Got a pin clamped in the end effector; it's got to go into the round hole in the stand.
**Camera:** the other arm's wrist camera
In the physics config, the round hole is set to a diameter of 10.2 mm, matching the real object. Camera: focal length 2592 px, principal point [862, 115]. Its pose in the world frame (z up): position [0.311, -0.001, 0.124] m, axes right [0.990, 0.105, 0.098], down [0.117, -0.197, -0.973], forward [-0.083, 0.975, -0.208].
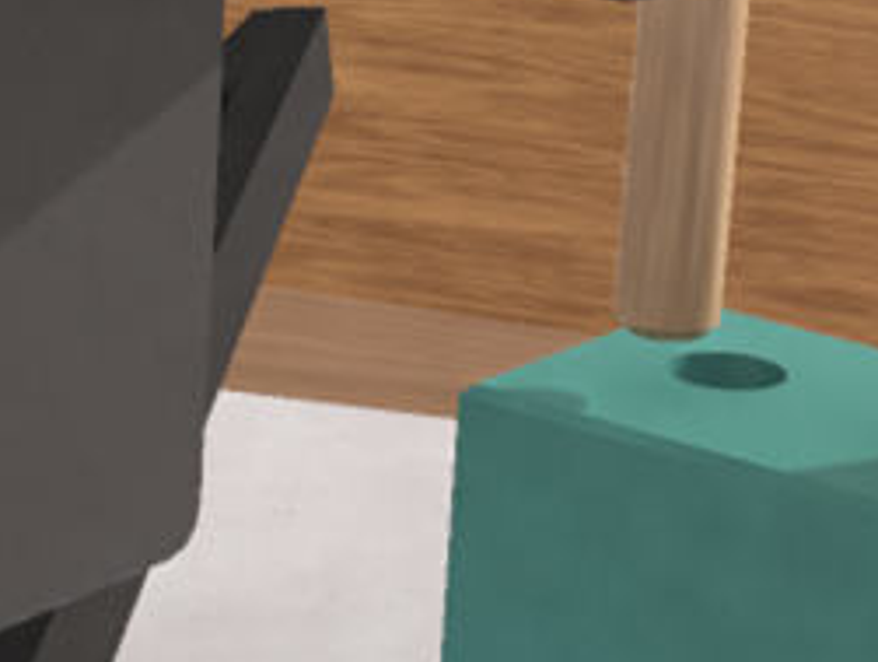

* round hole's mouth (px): [726, 370]
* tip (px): [665, 330]
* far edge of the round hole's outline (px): [727, 352]
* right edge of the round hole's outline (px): [787, 375]
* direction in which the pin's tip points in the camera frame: [-0.10, 0.98, 0.19]
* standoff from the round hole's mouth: 4.9 mm
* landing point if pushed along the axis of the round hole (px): [660, 388]
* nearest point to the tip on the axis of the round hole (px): [731, 314]
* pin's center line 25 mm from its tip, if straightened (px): [691, 26]
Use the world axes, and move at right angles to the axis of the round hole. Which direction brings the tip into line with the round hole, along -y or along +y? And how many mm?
+y, 6.8 mm
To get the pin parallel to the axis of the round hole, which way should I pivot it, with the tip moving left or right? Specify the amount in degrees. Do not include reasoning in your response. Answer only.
0°
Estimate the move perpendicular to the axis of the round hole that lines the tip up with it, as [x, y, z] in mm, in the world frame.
[4.3, 6.8, 0.0]
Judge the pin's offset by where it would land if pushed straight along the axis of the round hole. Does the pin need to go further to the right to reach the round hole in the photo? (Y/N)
Y
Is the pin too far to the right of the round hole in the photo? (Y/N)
N
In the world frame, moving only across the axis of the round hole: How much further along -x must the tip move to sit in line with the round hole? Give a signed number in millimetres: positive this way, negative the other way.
-4.3
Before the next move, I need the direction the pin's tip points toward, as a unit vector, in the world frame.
[0.00, -0.02, -1.00]
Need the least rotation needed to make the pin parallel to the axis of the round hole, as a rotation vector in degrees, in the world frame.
[1, 0, 0]
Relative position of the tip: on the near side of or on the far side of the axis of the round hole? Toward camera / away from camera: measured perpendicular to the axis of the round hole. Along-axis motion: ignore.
near side
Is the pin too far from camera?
No
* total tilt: 1°
